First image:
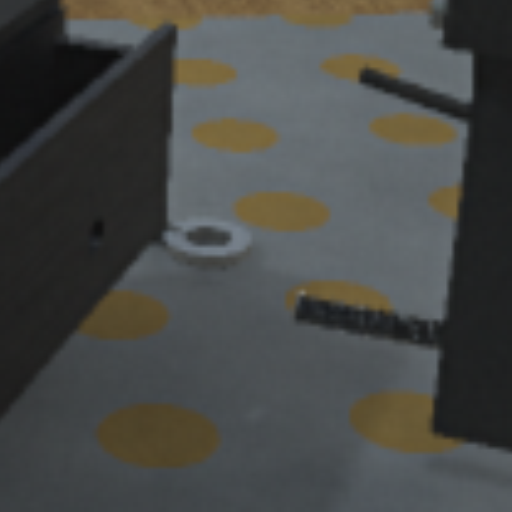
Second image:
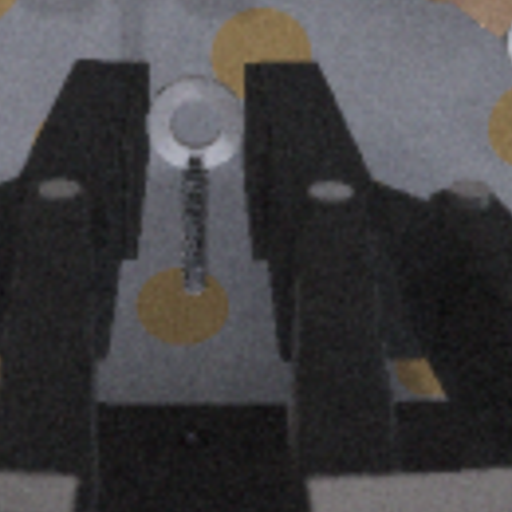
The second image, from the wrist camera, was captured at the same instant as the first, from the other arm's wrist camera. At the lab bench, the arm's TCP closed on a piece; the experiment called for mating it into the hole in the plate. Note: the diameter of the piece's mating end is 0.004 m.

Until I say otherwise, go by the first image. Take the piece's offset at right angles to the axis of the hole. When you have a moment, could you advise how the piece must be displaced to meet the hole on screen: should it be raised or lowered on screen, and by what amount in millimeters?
Raised, 4.1 mm
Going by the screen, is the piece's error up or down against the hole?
The error is down on the screen.
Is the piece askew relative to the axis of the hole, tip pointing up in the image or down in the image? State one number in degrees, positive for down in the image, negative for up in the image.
0
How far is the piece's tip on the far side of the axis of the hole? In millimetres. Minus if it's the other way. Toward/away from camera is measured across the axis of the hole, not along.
2.1
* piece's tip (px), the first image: [296, 307]
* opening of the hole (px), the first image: [96, 236]
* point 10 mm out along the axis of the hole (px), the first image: [167, 249]
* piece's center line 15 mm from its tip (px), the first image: [411, 330]
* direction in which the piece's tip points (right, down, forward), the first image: [-0.93, -0.18, 0.32]
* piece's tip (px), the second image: [194, 288]
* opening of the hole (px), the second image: [193, 441]
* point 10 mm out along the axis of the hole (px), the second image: [193, 394]
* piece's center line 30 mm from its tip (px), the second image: [196, 114]
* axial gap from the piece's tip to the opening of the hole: 27.8 mm
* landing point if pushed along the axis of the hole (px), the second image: [193, 425]
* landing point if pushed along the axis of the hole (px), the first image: [94, 267]
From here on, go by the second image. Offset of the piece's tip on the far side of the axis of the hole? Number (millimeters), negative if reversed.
4.6
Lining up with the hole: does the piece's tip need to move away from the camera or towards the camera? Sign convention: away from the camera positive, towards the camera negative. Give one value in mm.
-4.6
